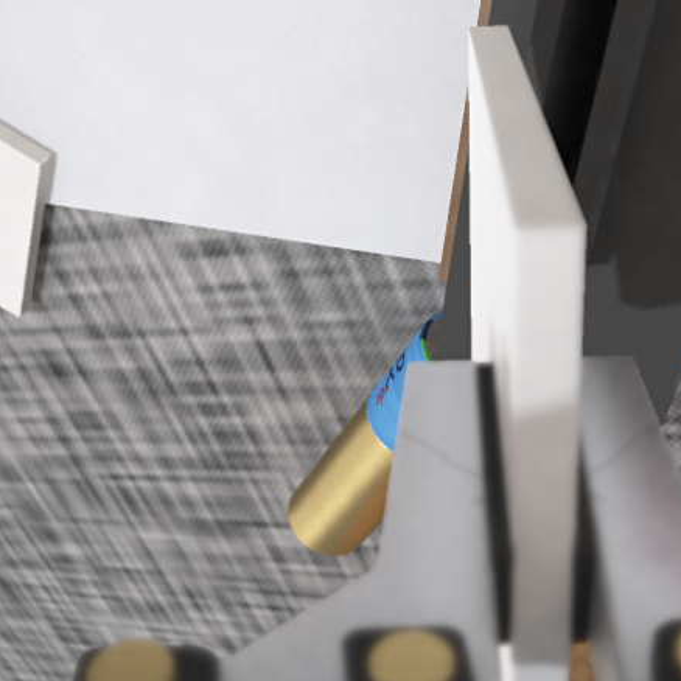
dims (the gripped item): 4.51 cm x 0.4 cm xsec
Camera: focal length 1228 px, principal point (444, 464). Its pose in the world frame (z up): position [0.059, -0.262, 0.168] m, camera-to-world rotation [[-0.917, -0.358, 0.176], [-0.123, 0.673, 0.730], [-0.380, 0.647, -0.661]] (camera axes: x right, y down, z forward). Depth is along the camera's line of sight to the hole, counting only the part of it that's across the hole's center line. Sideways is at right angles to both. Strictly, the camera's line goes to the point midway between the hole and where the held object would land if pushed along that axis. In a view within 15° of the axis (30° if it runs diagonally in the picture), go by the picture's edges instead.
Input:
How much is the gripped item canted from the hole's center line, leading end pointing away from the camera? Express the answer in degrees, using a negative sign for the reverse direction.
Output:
25
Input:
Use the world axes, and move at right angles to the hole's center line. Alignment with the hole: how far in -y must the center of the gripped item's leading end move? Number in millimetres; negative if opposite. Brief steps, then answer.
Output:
Move right ≈ -1.8 mm, along [-0.94, 0.34, 0.00]
Move away from the camera ≈ -13.9 mm, along [0.34, 0.94, 0.00]
y: -1.8 × 0.34 + -13.9 × 0.94 = -13.7 mm
Final answer: 13.7
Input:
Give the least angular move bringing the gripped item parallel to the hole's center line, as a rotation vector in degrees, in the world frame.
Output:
[-19, 21, 0]
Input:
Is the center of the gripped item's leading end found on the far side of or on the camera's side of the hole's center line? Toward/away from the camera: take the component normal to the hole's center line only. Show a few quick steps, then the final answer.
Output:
Leading end at (488, 239), hole at (571, 90)
Gap along the axis ≈ 11.5 mm
Pushed straight in, it lands at (523, 187)
Its miss has a component of 106.6 px away from the camera
Scale that way ≈ 7.65 px/mm
Offset = 106.6 / 7.65 = 13.9 mm
Final answer: Far side
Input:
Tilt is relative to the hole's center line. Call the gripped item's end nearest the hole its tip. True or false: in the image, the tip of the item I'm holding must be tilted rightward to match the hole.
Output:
True
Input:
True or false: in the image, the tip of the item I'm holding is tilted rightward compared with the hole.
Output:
False
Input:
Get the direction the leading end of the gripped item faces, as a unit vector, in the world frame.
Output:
[0.35, 0.32, -0.88]
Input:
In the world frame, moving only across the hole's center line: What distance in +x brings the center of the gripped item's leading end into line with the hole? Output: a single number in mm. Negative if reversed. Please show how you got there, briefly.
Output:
Move right ≈ -1.8 mm, along [-0.94, 0.34, 0.00]
Move away from the camera ≈ -13.9 mm, along [0.34, 0.94, 0.00]
x: -1.8 × -0.94 + -13.9 × 0.34 = -3.0 mm
Final answer: -3.0
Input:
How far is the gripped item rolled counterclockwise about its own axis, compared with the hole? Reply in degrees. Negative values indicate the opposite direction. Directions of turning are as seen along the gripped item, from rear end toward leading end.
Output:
12
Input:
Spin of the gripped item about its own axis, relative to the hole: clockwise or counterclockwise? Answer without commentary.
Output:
Counterclockwise
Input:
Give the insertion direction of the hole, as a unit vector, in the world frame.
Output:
[0.00, 0.00, -1.00]
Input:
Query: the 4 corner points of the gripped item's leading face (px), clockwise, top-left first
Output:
(468, 26), (507, 25), (505, 421), (472, 422)
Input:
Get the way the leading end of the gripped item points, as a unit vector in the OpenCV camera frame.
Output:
[-0.02, -0.48, 0.88]
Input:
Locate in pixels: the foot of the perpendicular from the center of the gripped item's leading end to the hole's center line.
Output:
(535, 140)
